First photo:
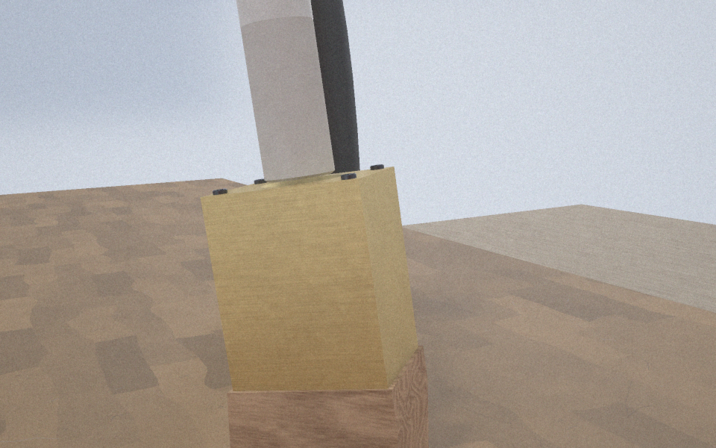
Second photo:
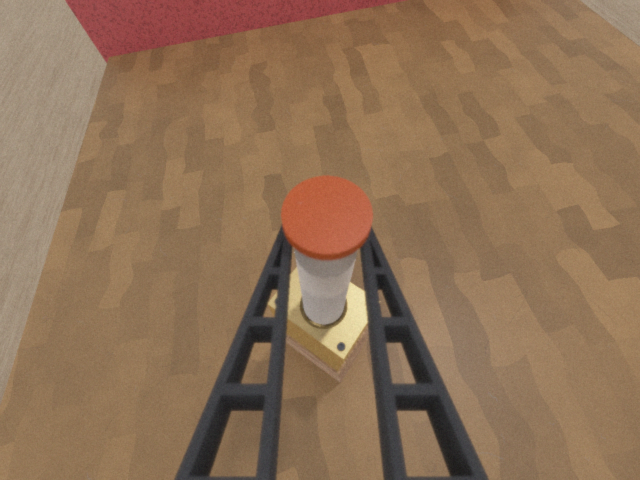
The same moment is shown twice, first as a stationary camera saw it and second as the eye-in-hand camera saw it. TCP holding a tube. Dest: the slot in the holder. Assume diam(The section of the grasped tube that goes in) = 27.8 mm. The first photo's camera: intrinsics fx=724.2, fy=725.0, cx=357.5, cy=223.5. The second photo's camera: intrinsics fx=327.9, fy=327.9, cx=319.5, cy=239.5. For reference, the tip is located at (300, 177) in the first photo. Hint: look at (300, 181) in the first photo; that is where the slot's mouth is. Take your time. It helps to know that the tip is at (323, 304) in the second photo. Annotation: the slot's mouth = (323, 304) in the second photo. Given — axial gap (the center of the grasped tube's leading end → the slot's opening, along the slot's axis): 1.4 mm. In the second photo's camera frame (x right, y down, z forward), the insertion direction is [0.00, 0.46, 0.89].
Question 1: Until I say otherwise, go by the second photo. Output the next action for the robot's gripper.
It's lined up and straight, so push it straight in.
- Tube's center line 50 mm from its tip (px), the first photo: (280, 47)
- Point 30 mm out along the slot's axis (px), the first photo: (289, 104)
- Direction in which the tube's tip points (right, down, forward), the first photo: [0.14, 0.98, 0.12]
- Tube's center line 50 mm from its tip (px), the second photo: (324, 278)
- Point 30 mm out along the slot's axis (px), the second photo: (324, 290)
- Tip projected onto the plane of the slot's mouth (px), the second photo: (323, 304)
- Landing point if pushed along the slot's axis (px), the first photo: (300, 181)
